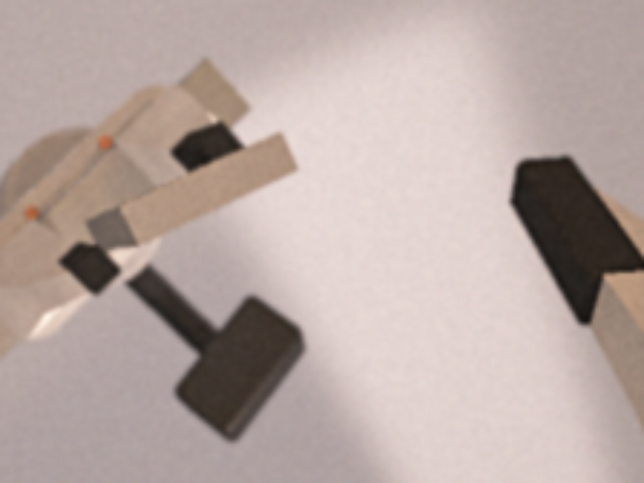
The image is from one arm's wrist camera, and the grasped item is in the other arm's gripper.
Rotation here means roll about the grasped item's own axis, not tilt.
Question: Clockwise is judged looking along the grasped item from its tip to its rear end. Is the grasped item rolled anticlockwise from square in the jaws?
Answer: no
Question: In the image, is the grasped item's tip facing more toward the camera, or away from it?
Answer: toward
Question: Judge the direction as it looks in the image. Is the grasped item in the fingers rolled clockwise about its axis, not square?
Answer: yes
